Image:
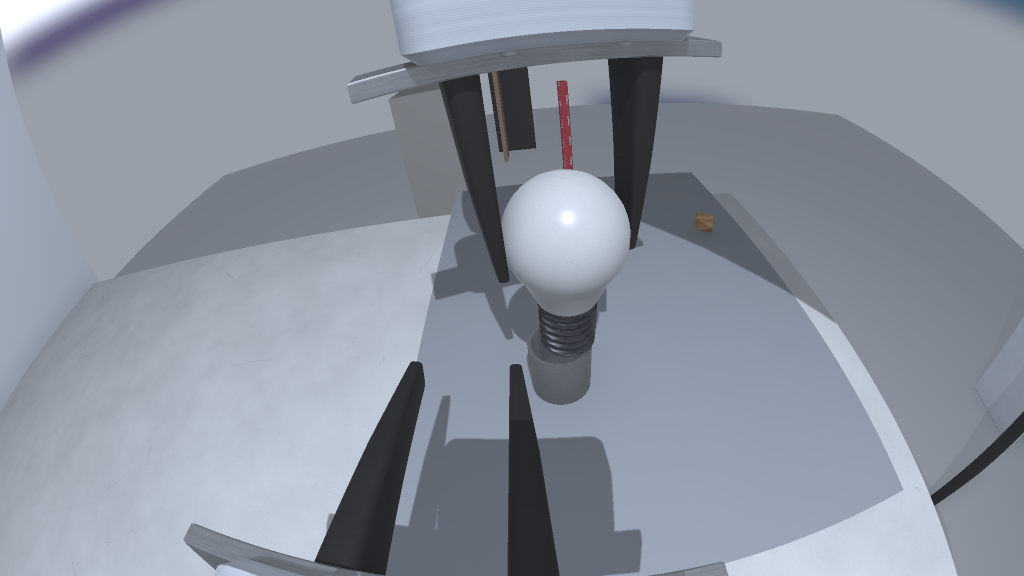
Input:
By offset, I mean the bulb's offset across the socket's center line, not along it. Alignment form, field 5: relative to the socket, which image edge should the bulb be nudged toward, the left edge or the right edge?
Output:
Left edge

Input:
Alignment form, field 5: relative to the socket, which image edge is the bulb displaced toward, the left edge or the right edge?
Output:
Right edge
